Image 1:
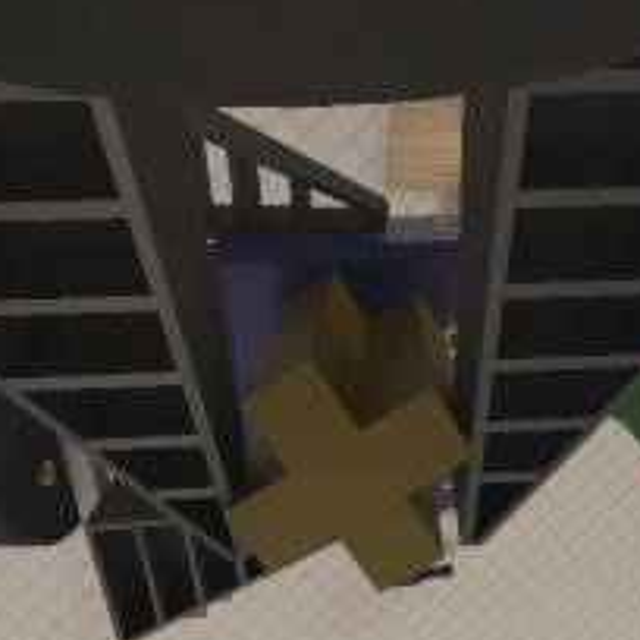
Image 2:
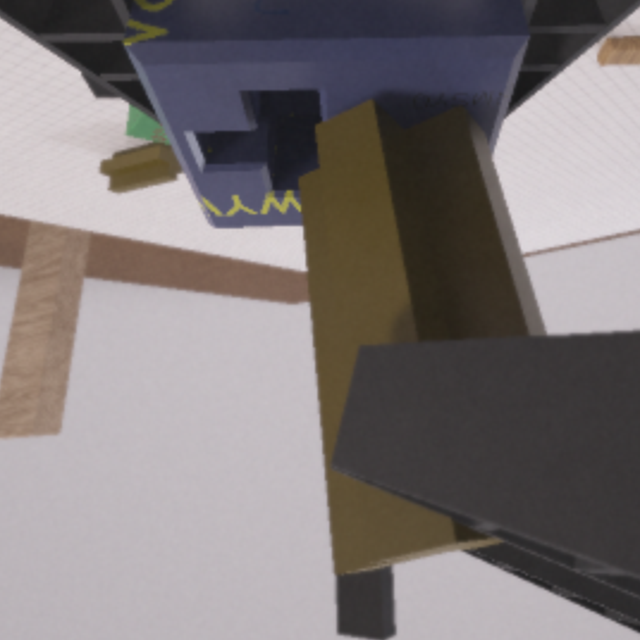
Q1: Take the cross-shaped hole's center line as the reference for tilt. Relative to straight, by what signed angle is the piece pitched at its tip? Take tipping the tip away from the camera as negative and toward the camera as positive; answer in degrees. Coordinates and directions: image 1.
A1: -6°

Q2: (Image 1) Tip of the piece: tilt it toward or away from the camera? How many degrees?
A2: Toward, 6°

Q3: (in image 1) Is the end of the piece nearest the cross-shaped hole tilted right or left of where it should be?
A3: right

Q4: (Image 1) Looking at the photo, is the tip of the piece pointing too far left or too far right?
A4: It's pointing too far right.

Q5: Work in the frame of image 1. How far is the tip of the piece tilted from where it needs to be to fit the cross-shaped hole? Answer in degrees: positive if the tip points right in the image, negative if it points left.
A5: +2°

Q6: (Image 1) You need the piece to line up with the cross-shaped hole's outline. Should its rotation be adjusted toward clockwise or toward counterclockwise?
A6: It should be adjusted toward clockwise.

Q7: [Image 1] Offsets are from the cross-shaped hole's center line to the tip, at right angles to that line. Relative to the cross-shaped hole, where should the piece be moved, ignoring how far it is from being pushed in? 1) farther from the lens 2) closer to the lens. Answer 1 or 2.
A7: 1

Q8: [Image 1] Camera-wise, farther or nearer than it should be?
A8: Nearer

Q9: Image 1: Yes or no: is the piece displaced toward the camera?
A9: Yes

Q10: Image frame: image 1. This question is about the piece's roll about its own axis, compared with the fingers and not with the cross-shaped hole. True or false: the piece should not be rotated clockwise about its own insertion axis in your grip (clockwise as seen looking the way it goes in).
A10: False
